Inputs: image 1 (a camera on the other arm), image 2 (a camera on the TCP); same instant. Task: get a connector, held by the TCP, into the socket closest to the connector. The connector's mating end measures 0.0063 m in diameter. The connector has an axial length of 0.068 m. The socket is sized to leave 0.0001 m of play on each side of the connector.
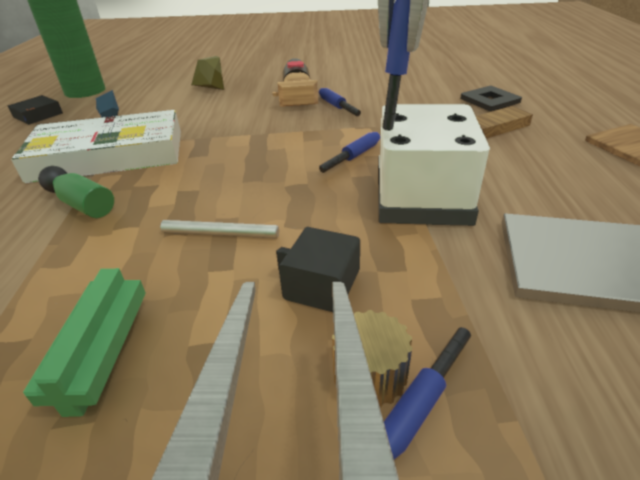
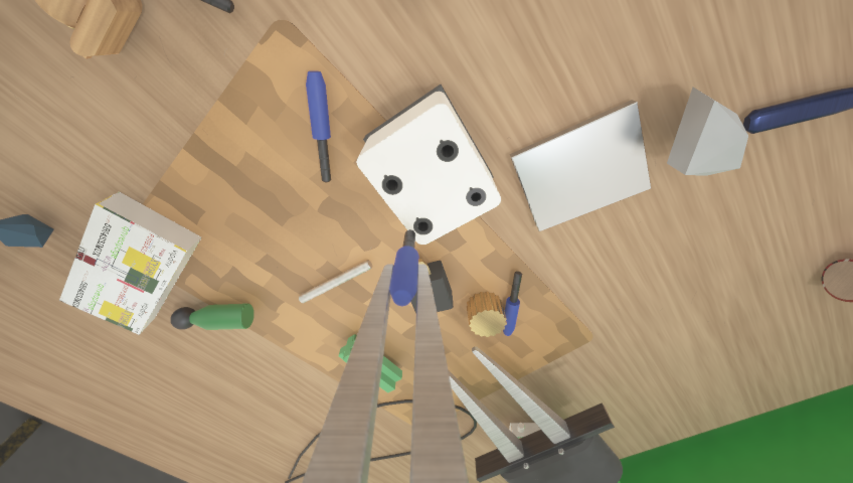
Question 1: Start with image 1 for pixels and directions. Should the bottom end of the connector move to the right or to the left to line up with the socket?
Right
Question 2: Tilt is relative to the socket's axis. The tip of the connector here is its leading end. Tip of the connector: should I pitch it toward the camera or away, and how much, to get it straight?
Away, 9°
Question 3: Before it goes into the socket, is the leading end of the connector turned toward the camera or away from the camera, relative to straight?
toward
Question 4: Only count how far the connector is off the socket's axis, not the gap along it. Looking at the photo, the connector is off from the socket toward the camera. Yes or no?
No
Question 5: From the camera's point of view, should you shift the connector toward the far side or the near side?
The near side
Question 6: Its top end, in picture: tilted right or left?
right
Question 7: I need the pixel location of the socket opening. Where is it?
(400, 140)
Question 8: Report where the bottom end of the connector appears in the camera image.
(387, 129)
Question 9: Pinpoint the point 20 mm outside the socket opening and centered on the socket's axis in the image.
(403, 105)
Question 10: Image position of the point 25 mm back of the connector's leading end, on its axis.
(394, 82)
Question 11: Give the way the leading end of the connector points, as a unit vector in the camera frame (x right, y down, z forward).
[-0.07, 0.86, 0.50]
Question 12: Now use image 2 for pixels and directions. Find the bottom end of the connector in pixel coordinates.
(410, 234)
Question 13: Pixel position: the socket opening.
(423, 226)
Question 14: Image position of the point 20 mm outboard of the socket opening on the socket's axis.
(422, 245)
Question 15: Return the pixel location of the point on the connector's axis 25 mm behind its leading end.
(407, 252)
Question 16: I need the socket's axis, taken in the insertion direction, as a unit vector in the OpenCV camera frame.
[0.00, -0.51, 0.86]
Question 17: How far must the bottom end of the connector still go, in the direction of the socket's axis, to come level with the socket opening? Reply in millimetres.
5.2 mm
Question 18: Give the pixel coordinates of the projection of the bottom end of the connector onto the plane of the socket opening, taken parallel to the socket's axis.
(410, 229)
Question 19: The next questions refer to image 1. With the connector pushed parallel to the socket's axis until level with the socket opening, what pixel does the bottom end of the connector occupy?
(387, 138)
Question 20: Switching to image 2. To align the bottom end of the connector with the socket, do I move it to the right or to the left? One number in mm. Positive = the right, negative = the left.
+7.2
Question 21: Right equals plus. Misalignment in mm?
-7.2 mm
